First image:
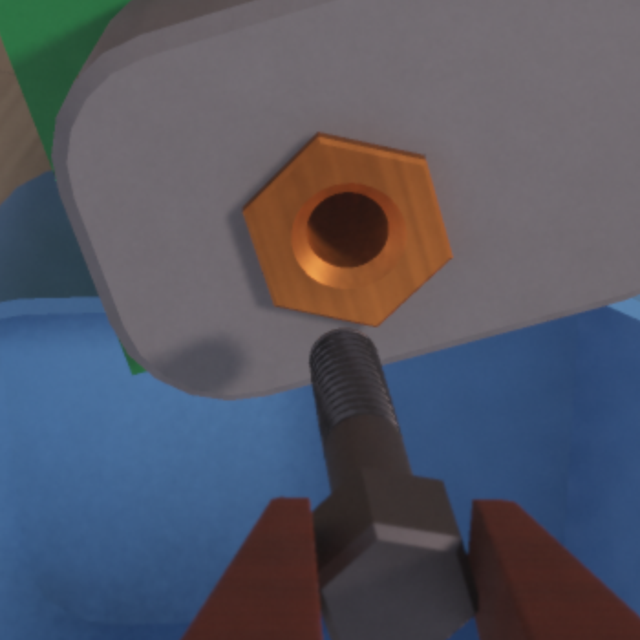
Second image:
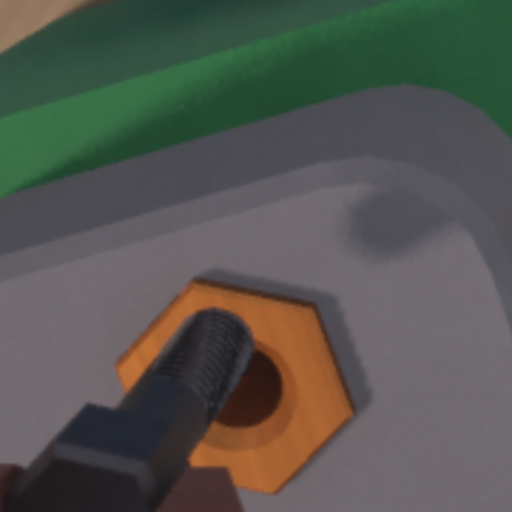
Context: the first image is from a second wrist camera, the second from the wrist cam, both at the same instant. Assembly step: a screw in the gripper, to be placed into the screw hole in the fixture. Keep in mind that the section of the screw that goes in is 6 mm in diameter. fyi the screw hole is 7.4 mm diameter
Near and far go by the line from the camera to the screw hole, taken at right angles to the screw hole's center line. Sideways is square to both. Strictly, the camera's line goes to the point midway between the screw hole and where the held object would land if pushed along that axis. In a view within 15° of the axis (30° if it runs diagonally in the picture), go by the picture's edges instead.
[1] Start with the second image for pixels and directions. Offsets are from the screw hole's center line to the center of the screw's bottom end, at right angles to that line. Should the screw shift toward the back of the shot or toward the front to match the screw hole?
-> Toward the back

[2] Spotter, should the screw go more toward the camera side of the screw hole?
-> No

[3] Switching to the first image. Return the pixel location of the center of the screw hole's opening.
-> (348, 236)

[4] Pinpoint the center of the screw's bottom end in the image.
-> (342, 357)

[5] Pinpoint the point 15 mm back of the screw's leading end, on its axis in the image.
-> (368, 469)

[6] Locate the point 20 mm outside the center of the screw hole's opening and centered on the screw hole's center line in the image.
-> (372, 354)

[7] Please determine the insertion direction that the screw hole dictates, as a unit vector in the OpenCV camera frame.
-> [0.00, -0.30, 0.95]

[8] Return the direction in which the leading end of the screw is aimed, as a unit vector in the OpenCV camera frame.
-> [-0.04, -0.30, 0.95]

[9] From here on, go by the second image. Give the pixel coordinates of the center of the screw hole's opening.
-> (233, 393)

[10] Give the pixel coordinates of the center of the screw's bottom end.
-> (216, 343)

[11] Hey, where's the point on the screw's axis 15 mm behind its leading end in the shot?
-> (153, 432)

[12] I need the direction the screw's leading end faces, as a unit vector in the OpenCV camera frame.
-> [0.03, -0.27, 0.96]

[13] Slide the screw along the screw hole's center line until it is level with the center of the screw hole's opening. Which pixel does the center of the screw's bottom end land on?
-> (239, 305)

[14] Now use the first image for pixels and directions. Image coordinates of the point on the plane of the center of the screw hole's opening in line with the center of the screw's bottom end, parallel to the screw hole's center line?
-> (336, 313)

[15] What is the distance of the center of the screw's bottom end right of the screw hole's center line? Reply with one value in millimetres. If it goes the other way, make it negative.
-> -2

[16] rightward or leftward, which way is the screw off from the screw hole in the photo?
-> leftward
